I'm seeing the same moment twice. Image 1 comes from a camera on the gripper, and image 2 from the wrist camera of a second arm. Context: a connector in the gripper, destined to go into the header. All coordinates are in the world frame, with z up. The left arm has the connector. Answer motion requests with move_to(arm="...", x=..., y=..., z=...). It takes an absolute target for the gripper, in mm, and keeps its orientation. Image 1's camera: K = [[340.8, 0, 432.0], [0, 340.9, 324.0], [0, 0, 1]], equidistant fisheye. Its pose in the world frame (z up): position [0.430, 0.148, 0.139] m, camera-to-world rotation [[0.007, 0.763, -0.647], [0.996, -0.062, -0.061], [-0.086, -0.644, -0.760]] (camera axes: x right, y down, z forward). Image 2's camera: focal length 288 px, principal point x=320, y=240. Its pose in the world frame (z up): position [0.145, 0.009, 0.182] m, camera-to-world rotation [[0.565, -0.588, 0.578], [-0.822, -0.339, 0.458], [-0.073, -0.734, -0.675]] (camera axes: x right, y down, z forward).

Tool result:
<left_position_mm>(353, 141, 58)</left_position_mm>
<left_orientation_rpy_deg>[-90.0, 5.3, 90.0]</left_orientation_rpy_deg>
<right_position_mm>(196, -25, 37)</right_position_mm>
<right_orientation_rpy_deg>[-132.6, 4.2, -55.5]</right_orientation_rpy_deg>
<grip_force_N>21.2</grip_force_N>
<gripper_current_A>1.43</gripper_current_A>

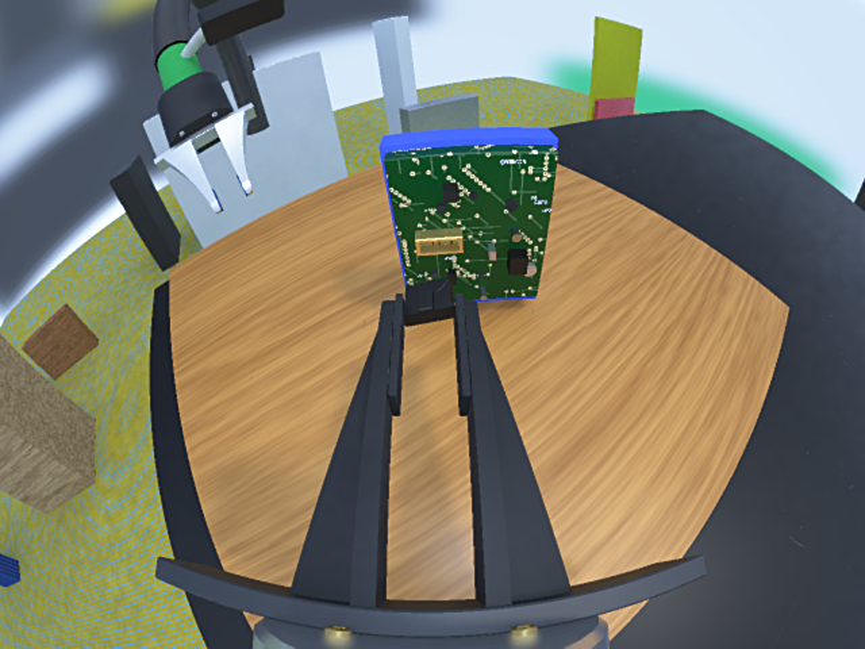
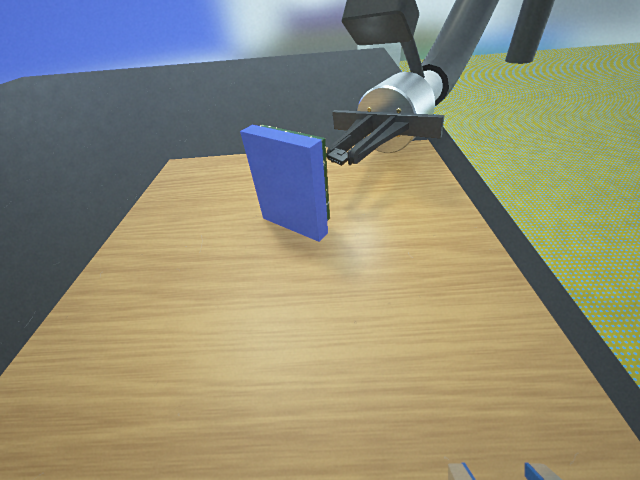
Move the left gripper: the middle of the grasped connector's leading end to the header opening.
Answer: move_to(arm="left", x=329, y=145, z=57)
